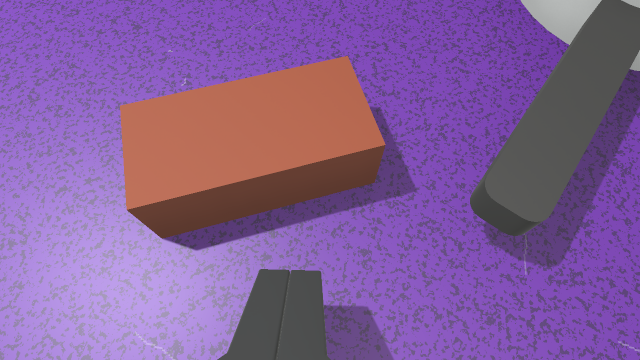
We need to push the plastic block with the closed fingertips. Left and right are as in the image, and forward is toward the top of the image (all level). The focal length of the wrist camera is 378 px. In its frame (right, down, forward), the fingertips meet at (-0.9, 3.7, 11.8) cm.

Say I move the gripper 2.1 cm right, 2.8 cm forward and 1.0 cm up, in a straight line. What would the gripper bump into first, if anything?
Nothing

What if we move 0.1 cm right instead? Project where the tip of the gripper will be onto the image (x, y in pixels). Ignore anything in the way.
(293, 298)

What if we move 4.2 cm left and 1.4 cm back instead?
(146, 346)

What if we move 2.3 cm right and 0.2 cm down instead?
(365, 299)

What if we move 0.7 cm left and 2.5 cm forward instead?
(271, 222)

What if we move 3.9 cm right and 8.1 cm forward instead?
(394, 93)

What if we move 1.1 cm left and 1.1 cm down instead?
(261, 302)
